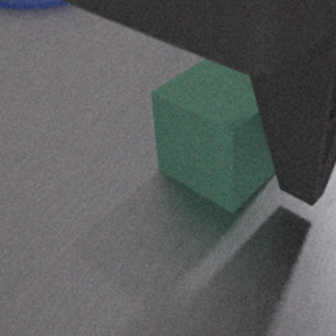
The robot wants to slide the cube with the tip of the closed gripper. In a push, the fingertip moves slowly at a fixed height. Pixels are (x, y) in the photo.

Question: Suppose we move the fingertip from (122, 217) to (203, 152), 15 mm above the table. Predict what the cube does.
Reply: It slides along with almost no turn.
